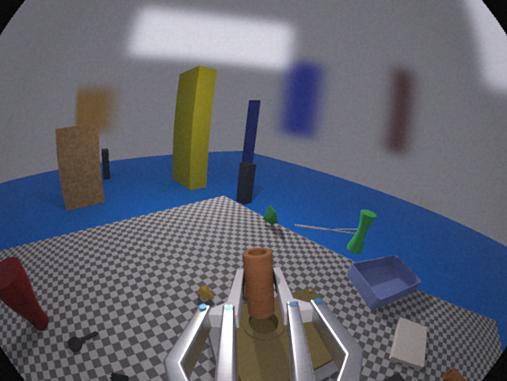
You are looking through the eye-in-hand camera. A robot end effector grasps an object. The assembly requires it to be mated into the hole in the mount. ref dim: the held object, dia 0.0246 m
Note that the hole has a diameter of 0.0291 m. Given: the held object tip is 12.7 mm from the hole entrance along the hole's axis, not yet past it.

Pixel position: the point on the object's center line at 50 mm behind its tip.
(258, 263)
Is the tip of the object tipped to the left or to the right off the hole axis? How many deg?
right, 15°
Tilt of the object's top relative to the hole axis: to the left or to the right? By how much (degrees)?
left, 15°
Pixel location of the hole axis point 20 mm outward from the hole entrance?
(267, 310)
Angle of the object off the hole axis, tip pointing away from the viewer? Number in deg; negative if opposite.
-15
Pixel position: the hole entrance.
(263, 321)
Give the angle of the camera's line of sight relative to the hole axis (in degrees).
31°
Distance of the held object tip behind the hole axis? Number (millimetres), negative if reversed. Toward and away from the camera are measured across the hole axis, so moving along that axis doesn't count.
4
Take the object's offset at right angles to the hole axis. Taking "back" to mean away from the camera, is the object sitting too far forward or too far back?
too far back
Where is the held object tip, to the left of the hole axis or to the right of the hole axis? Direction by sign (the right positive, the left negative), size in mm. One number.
-5
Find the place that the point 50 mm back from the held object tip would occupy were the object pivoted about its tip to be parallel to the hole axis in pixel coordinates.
(271, 275)
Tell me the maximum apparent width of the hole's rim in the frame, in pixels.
30 px
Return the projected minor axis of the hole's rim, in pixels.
24 px
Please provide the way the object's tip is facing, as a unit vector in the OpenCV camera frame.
[0.07, 1.00, 0.02]
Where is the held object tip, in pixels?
(261, 310)
